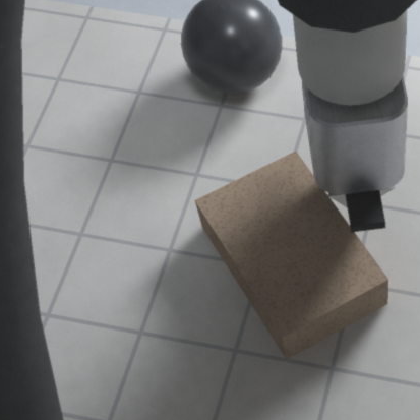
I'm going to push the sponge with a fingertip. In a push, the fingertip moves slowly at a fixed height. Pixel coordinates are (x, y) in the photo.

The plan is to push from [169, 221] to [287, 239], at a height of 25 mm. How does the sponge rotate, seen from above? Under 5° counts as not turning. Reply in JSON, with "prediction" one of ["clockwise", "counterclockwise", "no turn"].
{"prediction": "clockwise"}
